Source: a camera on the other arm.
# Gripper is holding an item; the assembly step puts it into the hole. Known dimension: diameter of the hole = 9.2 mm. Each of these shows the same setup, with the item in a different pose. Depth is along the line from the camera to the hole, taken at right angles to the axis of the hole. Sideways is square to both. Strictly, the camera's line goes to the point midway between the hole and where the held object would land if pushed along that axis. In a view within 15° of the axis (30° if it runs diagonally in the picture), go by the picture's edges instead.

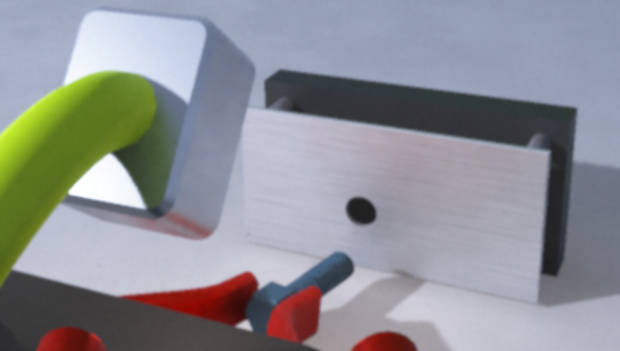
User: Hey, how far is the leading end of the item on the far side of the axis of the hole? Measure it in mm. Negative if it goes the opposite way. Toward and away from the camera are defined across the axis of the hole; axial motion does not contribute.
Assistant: 9
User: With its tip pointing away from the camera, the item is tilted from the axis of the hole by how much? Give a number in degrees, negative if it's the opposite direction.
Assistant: -7
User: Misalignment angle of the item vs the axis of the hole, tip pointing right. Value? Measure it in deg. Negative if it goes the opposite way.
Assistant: 11
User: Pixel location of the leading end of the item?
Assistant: (343, 263)
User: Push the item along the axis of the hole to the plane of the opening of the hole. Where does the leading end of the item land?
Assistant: (358, 243)
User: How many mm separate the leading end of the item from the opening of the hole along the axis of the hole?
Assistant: 13 mm

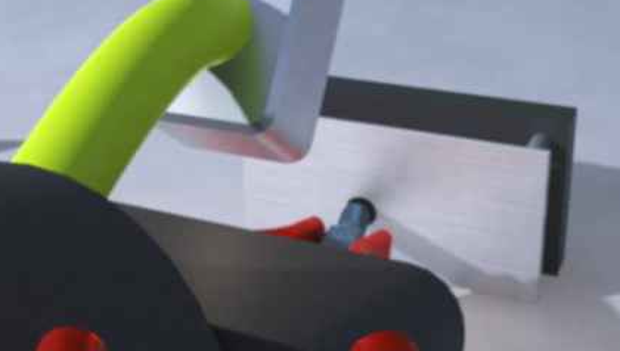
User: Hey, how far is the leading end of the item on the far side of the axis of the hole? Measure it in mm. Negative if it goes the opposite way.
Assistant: 0
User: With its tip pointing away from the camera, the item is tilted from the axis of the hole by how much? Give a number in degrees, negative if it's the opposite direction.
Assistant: 15
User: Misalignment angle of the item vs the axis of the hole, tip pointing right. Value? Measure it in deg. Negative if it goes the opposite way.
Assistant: -7
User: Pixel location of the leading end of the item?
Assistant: (355, 216)
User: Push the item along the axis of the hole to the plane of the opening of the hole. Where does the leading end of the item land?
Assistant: (360, 210)
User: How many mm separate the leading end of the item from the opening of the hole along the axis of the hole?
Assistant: 4 mm

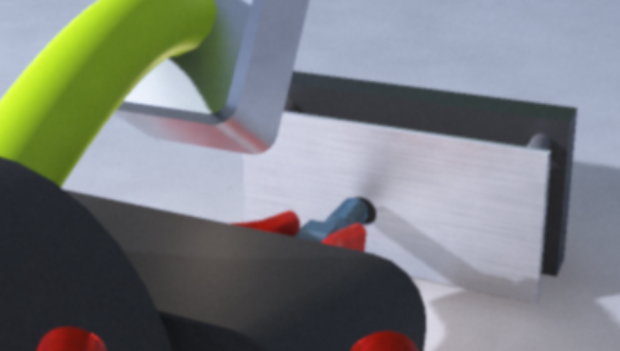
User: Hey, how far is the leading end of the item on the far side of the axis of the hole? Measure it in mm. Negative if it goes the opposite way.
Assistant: -3
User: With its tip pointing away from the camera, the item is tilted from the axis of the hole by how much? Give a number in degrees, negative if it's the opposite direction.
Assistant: 7
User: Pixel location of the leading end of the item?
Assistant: (354, 210)
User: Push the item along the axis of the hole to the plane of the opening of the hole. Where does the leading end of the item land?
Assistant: (361, 201)
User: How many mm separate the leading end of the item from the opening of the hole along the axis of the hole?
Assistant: 6 mm

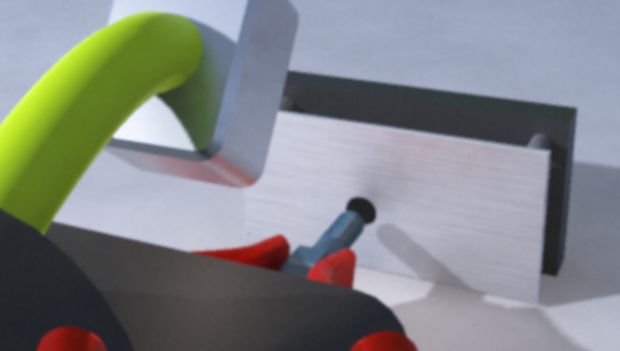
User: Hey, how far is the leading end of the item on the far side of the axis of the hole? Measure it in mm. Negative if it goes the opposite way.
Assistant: 0
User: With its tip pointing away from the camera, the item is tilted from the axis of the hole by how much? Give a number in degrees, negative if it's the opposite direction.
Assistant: 0
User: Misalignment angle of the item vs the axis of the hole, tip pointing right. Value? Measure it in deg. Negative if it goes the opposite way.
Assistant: 0
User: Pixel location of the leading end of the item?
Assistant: (351, 223)
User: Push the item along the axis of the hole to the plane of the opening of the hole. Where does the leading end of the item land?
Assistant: (361, 211)
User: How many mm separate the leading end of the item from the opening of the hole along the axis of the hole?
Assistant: 8 mm

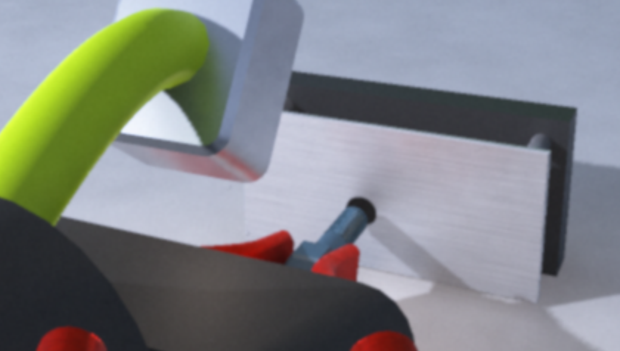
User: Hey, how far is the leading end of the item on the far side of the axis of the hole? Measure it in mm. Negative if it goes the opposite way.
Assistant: 0
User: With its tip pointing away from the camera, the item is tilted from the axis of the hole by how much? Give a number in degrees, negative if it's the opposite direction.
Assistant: 0
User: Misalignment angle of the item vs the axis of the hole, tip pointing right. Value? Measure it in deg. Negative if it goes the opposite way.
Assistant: 0
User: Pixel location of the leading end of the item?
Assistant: (354, 219)
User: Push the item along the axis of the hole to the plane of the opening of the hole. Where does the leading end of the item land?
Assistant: (361, 211)
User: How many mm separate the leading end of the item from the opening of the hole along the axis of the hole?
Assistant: 5 mm

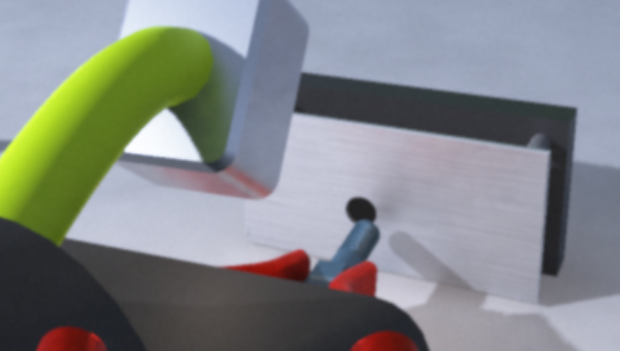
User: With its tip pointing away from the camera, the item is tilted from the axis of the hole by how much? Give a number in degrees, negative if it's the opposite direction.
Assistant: 0
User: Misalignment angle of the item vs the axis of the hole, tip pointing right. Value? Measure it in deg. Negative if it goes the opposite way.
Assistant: -3
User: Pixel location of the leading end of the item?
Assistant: (367, 232)
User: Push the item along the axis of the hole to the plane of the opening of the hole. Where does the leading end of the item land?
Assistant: (375, 221)
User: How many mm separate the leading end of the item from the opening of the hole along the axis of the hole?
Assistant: 7 mm

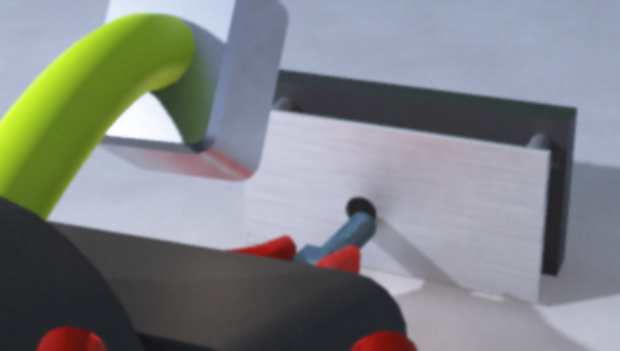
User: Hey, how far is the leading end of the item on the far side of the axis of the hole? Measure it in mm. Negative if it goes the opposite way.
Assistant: 1
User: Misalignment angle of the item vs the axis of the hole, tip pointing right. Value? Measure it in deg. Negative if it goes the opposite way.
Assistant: 4
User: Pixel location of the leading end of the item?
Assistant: (363, 225)
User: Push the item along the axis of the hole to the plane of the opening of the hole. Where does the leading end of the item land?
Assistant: (367, 220)
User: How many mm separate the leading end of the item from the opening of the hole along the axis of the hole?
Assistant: 3 mm

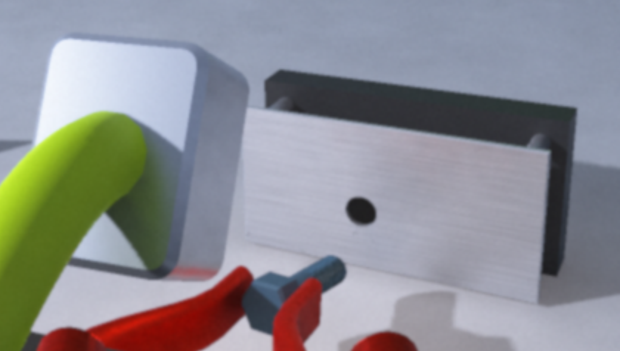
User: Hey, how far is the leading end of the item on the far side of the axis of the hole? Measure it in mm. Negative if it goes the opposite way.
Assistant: 4
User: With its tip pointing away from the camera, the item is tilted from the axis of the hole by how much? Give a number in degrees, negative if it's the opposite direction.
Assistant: 5
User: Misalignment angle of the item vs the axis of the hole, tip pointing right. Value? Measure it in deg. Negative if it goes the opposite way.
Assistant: 11
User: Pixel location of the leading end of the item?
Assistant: (333, 269)
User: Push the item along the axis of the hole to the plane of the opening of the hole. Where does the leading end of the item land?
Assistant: (365, 229)
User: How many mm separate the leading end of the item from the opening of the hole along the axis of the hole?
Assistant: 24 mm
